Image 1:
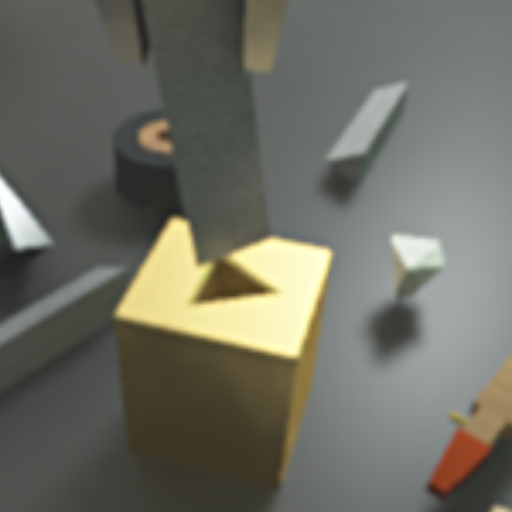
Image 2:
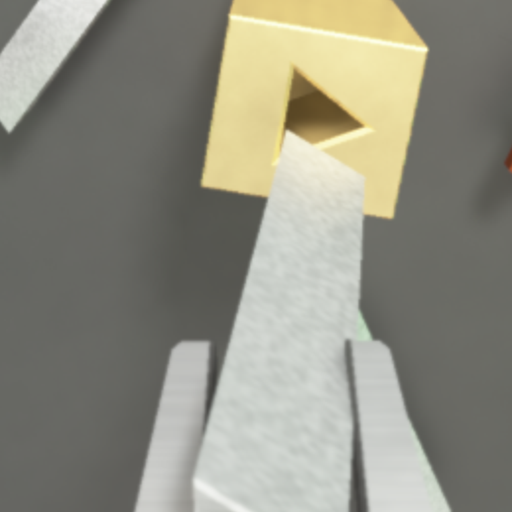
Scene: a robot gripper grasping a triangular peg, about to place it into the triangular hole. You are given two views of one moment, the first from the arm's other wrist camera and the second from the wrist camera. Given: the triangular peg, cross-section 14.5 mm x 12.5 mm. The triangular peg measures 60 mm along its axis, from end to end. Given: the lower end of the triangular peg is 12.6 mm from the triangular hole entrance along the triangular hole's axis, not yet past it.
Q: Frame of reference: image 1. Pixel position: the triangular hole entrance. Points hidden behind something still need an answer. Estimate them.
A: (228, 281)
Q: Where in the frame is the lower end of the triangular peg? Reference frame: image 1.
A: (225, 241)
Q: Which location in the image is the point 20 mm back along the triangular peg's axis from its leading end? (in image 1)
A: (210, 154)
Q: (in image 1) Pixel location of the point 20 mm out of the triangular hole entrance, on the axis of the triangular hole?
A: (232, 197)
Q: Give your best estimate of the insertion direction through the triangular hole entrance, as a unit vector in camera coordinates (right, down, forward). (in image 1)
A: [-0.07, 0.74, 0.67]
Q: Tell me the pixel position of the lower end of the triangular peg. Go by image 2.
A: (312, 171)
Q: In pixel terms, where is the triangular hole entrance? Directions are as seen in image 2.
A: (312, 119)
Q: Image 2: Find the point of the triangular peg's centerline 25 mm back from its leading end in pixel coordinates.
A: (294, 274)
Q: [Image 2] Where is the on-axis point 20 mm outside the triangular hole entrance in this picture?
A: (319, 168)
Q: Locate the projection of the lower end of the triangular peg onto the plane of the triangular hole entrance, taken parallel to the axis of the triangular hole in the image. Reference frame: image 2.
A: (309, 140)
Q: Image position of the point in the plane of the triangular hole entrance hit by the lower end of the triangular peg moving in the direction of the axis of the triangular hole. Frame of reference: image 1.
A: (223, 293)
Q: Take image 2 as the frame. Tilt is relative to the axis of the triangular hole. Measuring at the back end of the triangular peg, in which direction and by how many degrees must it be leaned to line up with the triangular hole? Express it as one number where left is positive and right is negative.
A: -9°
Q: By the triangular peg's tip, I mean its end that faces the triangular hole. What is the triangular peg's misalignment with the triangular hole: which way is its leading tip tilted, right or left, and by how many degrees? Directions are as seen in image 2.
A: Right, 9 degrees
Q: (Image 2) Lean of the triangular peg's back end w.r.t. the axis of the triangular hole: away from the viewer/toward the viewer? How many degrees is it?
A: 5 degrees away
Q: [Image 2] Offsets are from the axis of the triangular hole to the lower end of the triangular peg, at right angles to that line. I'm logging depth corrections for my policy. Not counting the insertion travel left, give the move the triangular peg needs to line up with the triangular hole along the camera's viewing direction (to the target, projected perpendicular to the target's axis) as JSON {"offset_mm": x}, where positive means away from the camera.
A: {"offset_mm": -3.8}
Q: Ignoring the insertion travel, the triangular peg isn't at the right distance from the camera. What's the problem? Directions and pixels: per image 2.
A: It's too far from the camera.
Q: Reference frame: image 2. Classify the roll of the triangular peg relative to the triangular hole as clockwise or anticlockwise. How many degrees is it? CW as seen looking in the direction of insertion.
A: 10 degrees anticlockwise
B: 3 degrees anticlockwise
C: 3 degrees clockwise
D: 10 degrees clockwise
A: A
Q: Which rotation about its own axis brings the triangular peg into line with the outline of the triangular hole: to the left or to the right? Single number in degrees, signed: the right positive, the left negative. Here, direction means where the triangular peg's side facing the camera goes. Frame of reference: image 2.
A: 10
